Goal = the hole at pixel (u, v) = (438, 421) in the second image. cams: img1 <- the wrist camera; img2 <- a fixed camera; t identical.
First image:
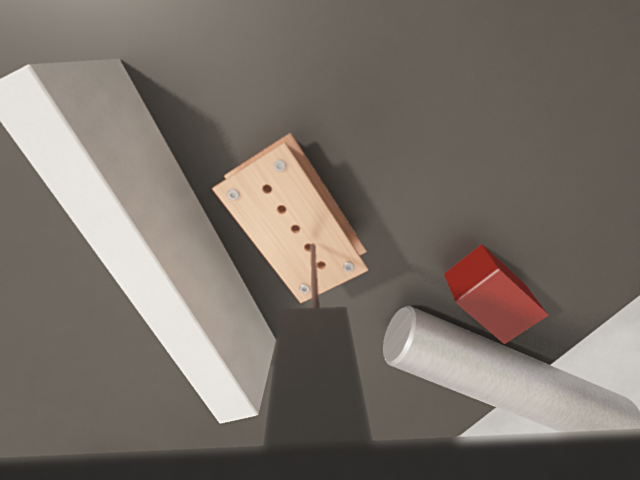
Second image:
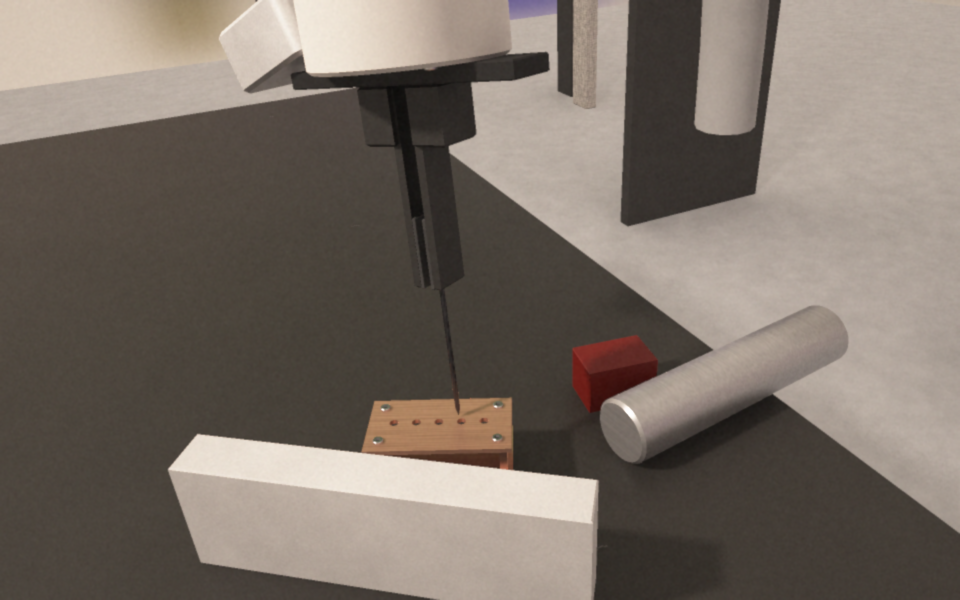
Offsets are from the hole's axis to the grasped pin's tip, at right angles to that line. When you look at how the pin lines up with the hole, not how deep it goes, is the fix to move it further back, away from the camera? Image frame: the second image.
No

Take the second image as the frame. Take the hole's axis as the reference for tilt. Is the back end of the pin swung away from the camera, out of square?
Yes

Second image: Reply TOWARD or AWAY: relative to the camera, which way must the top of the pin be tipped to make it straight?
TOWARD

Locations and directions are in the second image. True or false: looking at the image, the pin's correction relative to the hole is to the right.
False

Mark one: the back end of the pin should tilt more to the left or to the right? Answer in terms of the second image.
right

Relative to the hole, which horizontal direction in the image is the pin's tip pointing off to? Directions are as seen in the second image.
Right
